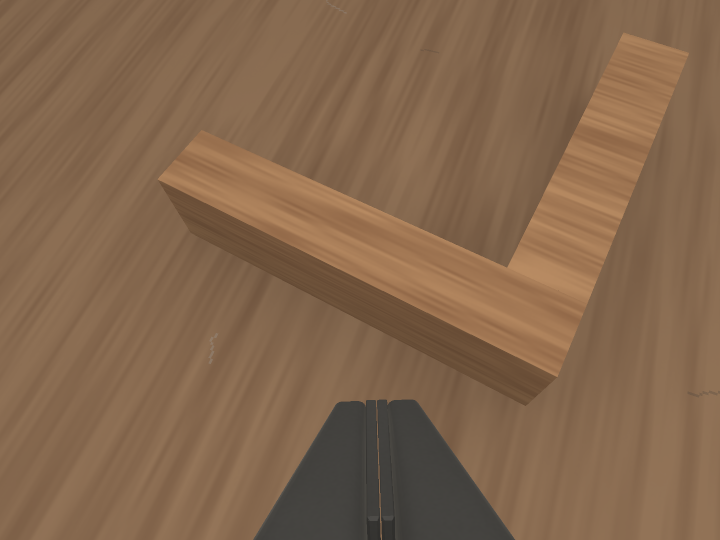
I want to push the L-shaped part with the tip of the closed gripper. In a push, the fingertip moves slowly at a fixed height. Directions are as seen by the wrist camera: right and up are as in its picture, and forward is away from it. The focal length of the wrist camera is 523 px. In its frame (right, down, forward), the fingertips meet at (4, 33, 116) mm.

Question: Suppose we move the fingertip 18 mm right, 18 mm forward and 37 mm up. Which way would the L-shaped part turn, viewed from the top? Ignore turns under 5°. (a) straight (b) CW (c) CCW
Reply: a

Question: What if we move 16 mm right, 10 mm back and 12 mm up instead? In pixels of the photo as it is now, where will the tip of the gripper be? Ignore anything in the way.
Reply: (456, 374)

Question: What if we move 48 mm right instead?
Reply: (592, 419)
